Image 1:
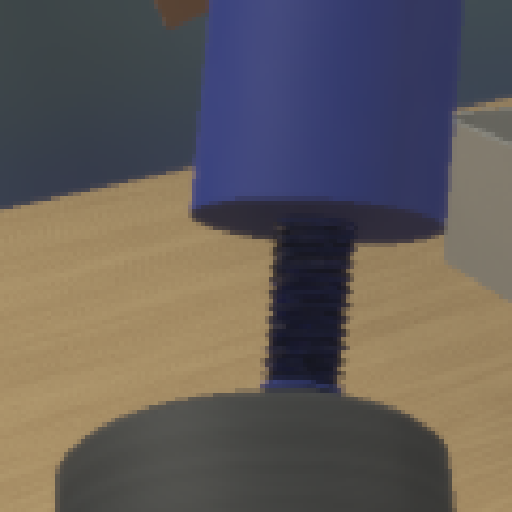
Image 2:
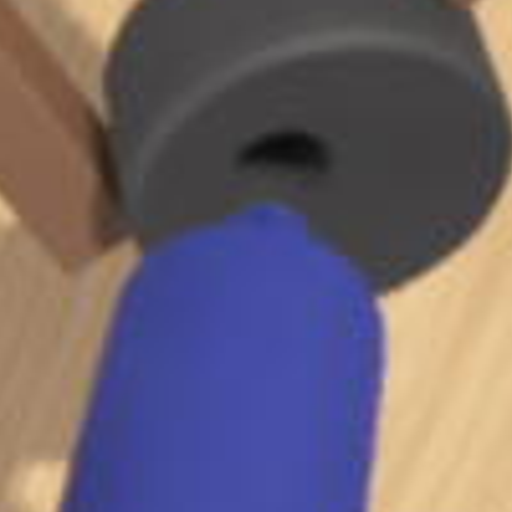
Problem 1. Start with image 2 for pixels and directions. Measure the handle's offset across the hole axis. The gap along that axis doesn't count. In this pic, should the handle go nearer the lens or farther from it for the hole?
Nearer
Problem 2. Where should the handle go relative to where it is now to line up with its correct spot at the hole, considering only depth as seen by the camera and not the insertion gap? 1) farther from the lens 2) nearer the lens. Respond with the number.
2
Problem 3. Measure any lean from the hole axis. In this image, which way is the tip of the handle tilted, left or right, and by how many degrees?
Right, 13 degrees
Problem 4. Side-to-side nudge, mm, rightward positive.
2.8 mm
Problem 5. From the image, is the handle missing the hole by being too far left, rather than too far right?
Yes
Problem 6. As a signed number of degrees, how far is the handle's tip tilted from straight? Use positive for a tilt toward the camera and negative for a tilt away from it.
-16°
